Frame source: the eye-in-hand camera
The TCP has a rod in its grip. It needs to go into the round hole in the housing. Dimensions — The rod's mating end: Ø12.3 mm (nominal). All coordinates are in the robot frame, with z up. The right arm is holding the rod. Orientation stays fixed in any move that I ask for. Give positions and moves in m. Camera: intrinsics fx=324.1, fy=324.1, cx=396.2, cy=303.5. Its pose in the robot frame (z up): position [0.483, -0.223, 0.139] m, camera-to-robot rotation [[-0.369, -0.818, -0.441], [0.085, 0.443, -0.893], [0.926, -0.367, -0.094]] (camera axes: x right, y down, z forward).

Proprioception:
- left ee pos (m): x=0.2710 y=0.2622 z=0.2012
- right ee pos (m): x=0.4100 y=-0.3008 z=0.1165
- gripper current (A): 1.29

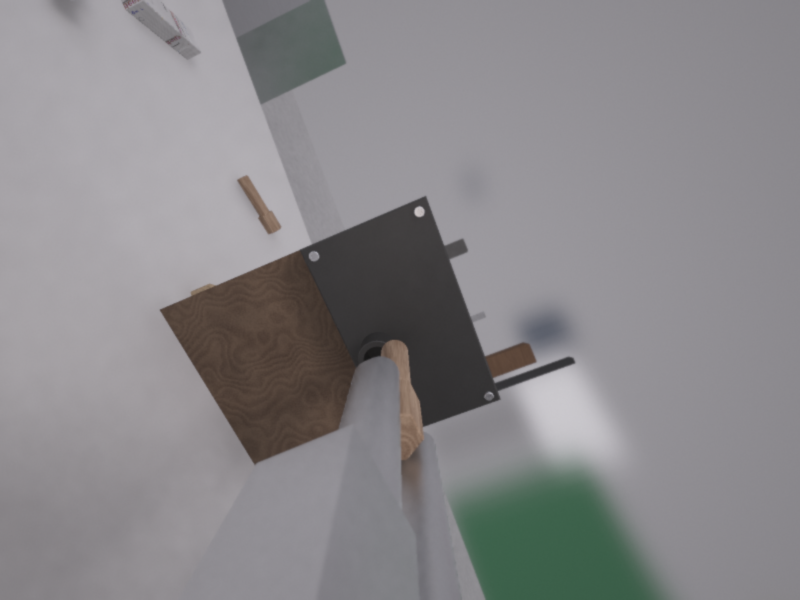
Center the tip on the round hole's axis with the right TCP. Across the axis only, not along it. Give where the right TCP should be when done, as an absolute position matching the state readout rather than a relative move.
x=0.4092 y=-0.3006 z=0.1074
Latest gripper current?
1.29 A
